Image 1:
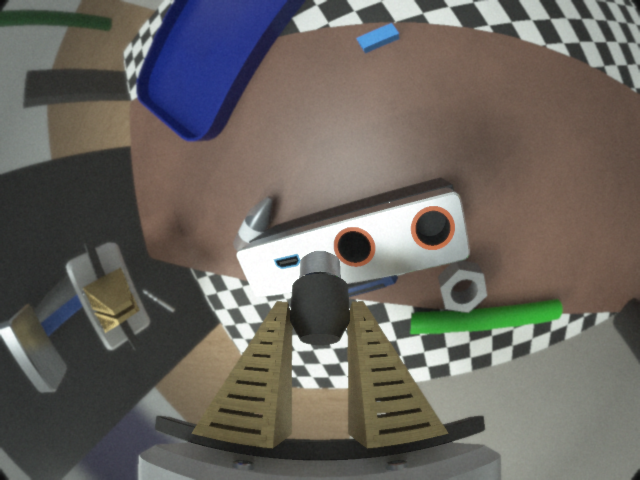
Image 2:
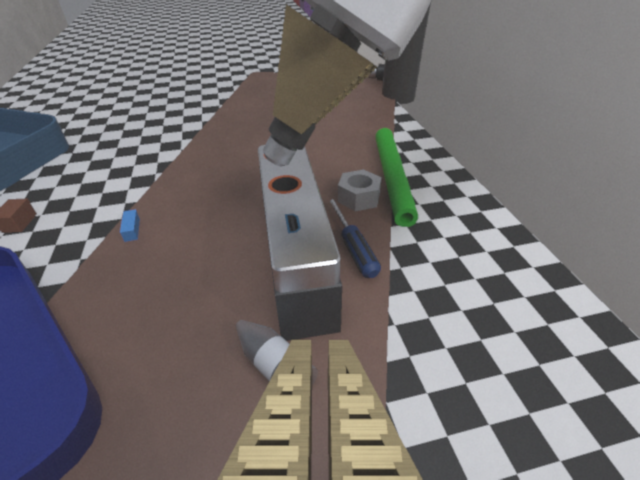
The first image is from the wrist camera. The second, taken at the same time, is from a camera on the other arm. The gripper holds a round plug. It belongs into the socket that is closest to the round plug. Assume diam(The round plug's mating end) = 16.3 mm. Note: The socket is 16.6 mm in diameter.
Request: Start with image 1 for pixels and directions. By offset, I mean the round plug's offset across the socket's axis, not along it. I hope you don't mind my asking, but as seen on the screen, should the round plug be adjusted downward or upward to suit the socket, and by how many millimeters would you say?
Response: Downward, 2.0 mm

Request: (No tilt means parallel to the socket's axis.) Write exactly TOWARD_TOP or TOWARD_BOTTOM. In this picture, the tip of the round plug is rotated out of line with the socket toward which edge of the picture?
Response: TOWARD_TOP

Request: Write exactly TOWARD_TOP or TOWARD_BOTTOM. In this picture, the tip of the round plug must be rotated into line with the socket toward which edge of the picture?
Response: TOWARD_BOTTOM

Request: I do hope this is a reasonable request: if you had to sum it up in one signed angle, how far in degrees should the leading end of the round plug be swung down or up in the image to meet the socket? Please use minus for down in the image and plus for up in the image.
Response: -29.1°

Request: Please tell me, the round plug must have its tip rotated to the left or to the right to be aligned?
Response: To the right.

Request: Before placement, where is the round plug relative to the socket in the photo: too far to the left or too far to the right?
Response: It's too far to the left.

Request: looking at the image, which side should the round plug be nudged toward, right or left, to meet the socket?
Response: right

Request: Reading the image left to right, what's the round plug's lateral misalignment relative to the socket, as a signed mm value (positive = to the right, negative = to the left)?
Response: -10.2 mm
